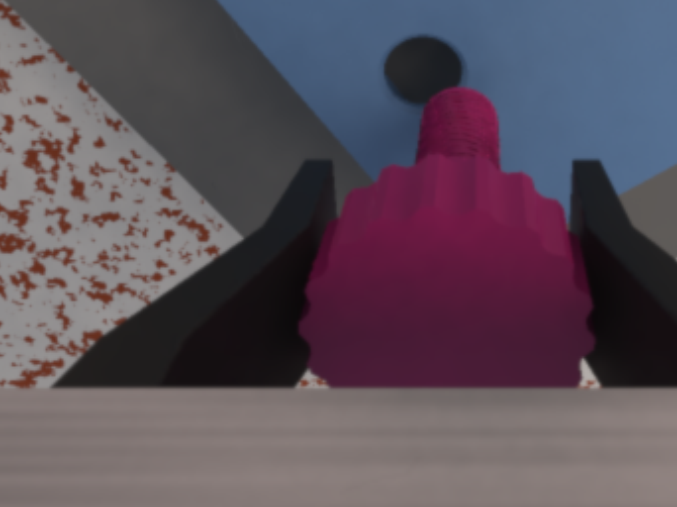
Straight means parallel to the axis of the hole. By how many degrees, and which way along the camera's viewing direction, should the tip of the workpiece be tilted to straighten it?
6° toward the camera
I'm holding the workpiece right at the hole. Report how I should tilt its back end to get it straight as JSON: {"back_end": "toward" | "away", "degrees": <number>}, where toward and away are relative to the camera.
{"back_end": "away", "degrees": 6}
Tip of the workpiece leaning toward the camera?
No
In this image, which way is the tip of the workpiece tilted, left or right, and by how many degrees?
Right, 3 degrees
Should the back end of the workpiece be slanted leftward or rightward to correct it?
It should be slanted rightward.
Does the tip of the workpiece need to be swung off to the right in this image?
No.
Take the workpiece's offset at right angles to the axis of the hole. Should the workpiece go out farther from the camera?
No
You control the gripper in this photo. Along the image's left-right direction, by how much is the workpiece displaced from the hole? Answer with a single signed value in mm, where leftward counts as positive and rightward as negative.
-7 mm
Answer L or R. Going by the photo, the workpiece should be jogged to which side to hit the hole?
L
